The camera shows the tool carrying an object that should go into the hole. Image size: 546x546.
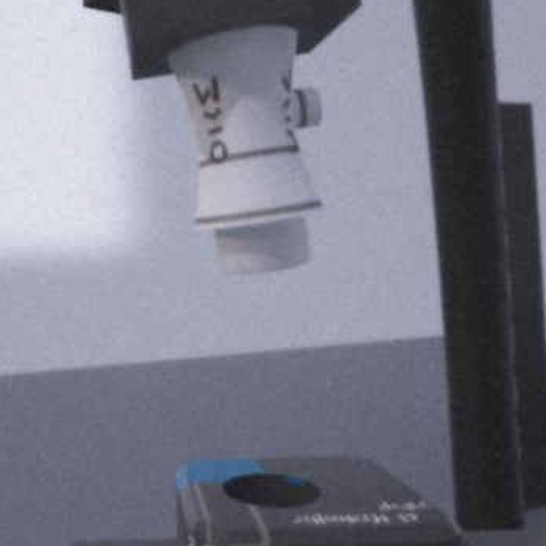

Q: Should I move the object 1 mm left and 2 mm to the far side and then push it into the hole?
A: Not yet. Swing the object's rear end 6° right and 9° to the far side, pivoting on its leading end. Then make that move, and push it straight in.
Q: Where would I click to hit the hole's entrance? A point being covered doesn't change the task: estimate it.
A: (270, 489)
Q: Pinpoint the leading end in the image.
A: (265, 266)
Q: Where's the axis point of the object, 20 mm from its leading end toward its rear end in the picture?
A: (242, 115)
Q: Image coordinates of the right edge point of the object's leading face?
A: (309, 260)
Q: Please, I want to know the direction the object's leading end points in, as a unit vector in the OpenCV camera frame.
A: [0.15, 0.99, 0.00]
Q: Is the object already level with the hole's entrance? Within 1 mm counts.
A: No
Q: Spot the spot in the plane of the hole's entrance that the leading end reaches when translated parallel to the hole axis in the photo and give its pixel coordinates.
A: (276, 495)
